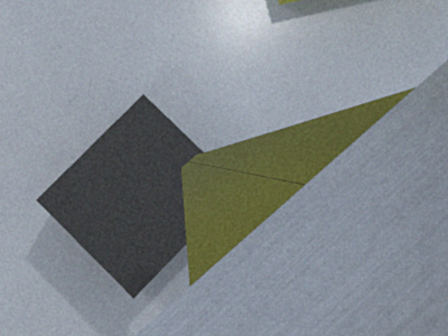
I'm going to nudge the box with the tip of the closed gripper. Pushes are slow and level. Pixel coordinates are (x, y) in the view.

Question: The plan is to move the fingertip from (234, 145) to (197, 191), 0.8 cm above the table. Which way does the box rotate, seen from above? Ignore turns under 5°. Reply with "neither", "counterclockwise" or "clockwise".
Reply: clockwise

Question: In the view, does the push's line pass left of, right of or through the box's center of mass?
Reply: Right of it

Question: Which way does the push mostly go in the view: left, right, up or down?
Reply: down
